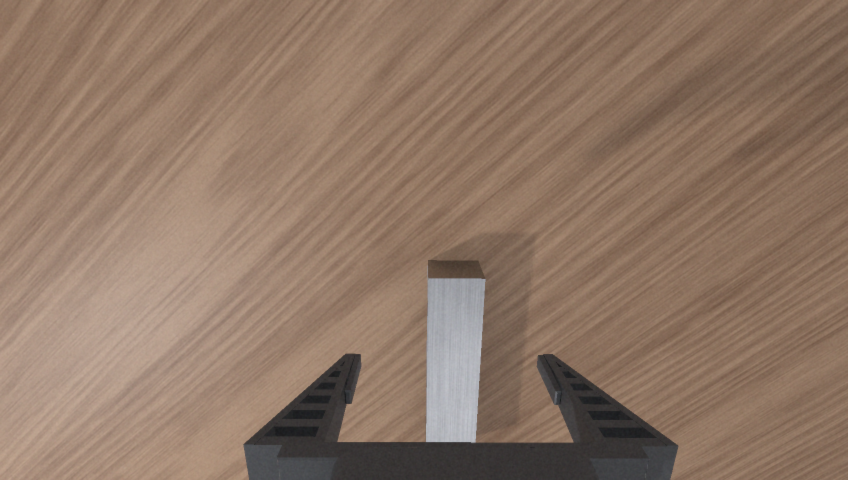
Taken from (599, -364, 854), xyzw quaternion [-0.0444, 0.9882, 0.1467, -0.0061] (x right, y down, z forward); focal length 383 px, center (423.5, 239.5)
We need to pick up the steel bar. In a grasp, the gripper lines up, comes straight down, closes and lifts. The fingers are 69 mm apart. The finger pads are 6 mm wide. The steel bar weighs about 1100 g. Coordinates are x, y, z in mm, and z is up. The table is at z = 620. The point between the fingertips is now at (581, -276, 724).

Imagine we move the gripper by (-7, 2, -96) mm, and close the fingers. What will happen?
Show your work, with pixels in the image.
Open fingertips: (396, 273) and (505, 274)
Their height above the table: 7 mm
Way in: clear.
The fingers overlap it by 23 mm from their tips.
Width at the pads: 32 mm
Once gripped, the pads press on it head-on.
Weight: about 1100 g
Center of mass: (451, 369), 65 mm horizontally from the middle of where it's gripped
That's more twist than the pads can resist.
Answer: It swings in the fingers, since they grip too far from its center of mass.
